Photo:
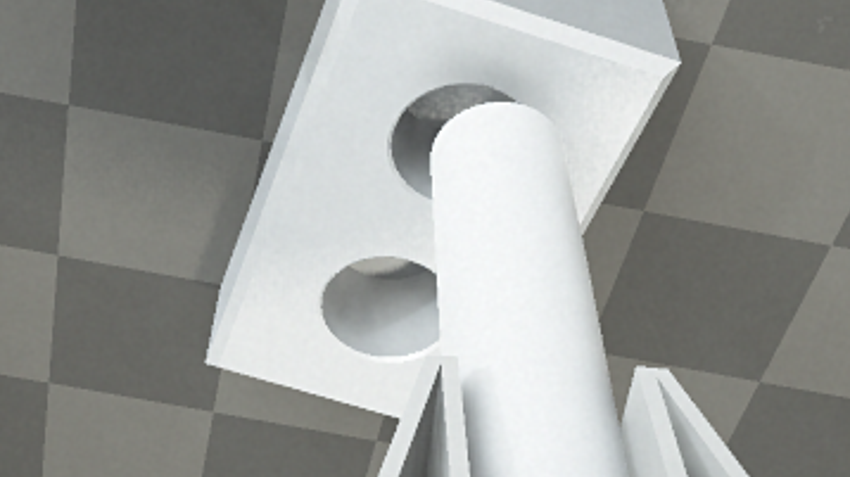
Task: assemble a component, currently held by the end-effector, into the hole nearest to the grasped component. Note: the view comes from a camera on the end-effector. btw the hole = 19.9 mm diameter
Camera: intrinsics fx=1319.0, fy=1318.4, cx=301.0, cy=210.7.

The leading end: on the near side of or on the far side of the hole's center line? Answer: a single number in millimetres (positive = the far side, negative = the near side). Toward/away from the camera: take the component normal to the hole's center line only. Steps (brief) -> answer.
Leading end at [497, 158], hole at [463, 149]
Gap along the axis ≈ 6.8 mm
Pushed straight in, it lands at [495, 129]
Its miss has a component of 17.5 px to the near side
Scale that way ≈ 6.18 px/mm
Offset = 17.5 / 6.18 = 2.8 mm
Answer: -2.8

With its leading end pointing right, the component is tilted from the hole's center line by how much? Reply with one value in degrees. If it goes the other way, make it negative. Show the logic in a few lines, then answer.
Leading end at [497, 158]
50 mm back along its center line: [533, 445]
If it were straight, that would be at [517, 439]
The difference has a component of 15.7 px right
At about 10.12 px/mm, that's 15.7 / 10.12 = 1.6 mm
Its back end leans asin(1.6 / 50) = 2° that way, so its leading end points left
Answer: -2

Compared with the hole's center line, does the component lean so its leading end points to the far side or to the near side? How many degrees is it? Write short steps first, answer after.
If it were straight, the component would be seen about 34° from end-on
It's seen about 35° from end-on
Its back end leans 35 - 34 = 1° to the far side, so its leading end points to the near side
Answer: near side, 1°

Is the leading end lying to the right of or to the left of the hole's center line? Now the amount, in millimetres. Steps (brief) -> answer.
Leading end at [497, 158], hole at [463, 149]
Gap along the axis ≈ 6.8 mm
Pushed straight in, it lands at [495, 129]
Its miss has a component of 32.6 px right
Scale that way ≈ 7.46 px/mm
Offset = 32.6 / 7.46 = 4.4 mm
Answer: right, 4.4 mm

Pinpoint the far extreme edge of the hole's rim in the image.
[467, 207]

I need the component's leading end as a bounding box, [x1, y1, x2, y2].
[430, 102, 564, 210]

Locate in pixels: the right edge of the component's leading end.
[564, 153]

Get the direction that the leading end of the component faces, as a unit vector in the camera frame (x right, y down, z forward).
[0.05, -0.61, 0.79]

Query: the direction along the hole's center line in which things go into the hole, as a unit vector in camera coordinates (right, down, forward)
[0.08, -0.59, 0.80]

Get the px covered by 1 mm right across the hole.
7.4

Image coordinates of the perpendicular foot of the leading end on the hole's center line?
[464, 177]
